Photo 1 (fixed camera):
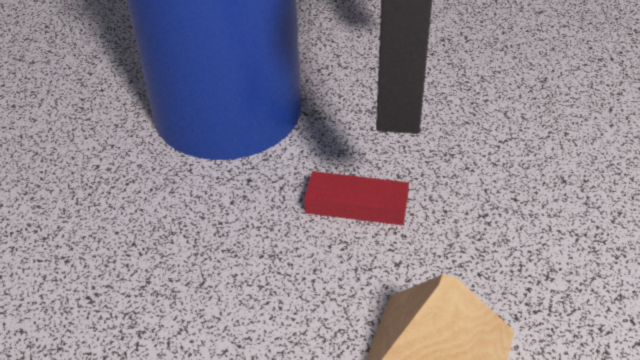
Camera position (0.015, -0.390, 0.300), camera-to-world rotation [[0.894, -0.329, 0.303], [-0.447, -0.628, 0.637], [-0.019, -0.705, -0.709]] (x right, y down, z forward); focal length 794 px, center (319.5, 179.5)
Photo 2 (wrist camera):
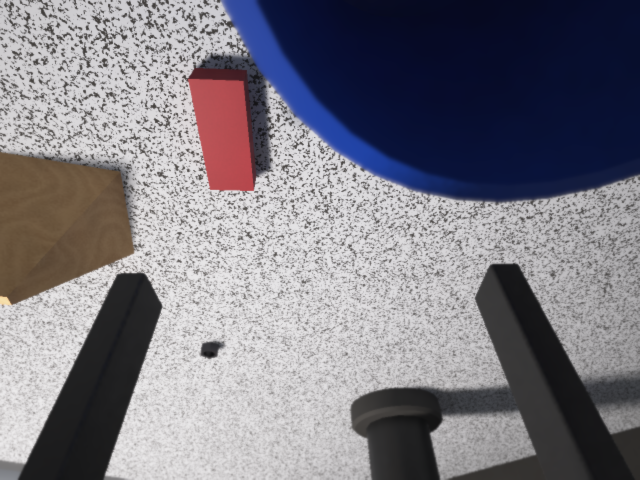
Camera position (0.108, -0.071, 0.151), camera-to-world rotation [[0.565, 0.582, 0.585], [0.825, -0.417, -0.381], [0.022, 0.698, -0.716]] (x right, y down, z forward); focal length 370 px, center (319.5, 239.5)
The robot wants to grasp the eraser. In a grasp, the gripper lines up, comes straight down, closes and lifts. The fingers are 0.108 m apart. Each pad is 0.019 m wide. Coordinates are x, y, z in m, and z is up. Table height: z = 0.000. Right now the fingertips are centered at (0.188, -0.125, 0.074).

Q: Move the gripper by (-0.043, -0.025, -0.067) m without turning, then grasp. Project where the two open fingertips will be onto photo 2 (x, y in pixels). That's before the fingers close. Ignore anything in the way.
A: (78, 133) and (336, 127)

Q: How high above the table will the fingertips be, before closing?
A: 0.007 m

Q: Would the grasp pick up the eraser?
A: Yes.

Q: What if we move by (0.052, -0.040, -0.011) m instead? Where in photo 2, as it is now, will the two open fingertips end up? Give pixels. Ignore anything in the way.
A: (197, 356) and (423, 350)

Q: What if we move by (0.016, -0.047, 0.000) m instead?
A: (112, 352) and (377, 345)

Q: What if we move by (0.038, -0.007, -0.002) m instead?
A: (223, 341) and (490, 334)

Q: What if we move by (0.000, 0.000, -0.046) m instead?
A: (188, 202) and (444, 196)

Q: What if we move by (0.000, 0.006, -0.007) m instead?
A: (173, 267) and (492, 259)

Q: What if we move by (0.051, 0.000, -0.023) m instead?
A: (262, 306) and (498, 300)

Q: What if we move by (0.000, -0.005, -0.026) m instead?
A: (166, 241) and (445, 235)
